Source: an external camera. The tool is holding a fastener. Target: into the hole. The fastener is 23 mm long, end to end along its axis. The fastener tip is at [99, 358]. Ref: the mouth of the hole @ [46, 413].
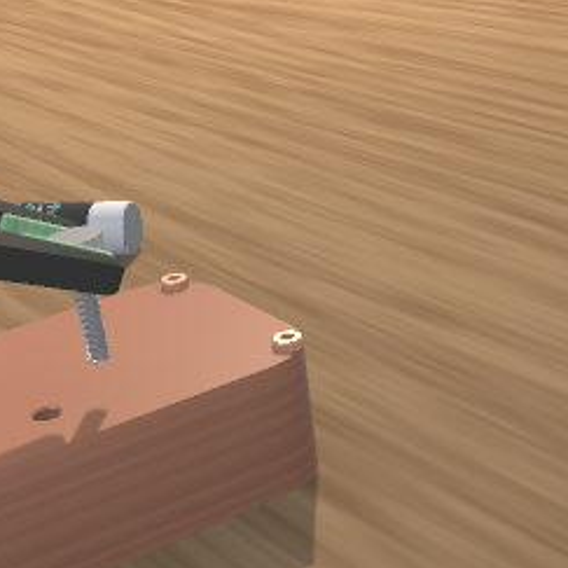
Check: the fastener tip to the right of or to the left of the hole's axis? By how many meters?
right, 0.0107 m
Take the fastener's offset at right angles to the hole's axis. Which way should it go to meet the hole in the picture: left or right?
Left
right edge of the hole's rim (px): [61, 410]
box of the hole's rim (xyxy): [32, 406, 61, 419]
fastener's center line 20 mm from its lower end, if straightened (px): [79, 250]
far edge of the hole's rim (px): [45, 407]
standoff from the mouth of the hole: 0.0066 m
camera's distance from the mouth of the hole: 25.5 cm
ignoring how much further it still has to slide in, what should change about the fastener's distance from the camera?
make it closer
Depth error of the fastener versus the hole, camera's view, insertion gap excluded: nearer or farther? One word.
farther
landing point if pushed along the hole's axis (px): [105, 392]
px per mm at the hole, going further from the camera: 2.5
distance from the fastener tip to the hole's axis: 0.0113 m
